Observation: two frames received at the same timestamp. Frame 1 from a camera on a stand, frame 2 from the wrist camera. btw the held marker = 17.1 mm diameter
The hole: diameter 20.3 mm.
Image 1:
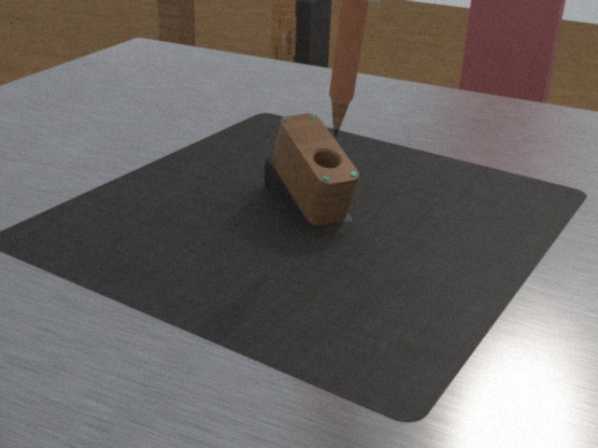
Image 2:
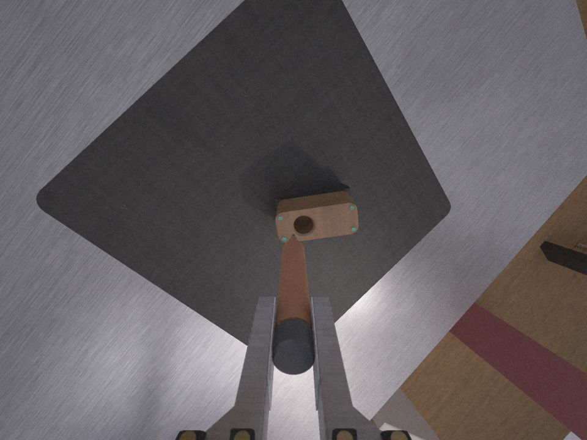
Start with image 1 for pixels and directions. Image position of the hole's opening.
(326, 158)

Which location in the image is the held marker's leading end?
(335, 136)

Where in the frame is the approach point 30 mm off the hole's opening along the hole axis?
(335, 126)

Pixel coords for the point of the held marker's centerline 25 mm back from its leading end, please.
(339, 109)

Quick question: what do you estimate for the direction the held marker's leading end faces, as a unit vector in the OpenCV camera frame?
[-0.08, 0.70, 0.71]

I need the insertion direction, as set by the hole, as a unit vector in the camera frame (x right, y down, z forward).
[-0.18, 0.71, 0.68]

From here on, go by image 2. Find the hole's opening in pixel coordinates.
(303, 225)

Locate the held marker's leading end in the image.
(293, 234)

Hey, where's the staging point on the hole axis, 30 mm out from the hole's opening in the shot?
(304, 238)

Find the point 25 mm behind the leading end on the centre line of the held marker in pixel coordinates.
(293, 244)

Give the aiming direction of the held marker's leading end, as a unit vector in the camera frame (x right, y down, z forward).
[0.00, -0.28, 0.96]

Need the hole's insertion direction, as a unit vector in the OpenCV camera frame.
[0.00, -0.37, 0.93]

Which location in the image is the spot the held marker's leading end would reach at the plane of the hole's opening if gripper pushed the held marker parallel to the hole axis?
(293, 222)

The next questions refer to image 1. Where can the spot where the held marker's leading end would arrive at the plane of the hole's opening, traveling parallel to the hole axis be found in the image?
(327, 167)

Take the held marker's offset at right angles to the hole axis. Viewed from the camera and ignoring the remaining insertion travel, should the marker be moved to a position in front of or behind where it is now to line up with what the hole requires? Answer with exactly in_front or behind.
behind

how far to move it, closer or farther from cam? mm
farther, 10.4 mm

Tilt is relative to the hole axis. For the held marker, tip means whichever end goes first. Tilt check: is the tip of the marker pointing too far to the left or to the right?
right

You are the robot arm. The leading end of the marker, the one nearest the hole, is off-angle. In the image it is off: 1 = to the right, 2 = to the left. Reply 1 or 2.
1

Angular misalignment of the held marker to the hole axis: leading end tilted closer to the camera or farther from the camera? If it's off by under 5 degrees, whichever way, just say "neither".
neither

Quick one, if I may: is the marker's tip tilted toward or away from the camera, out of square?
Away
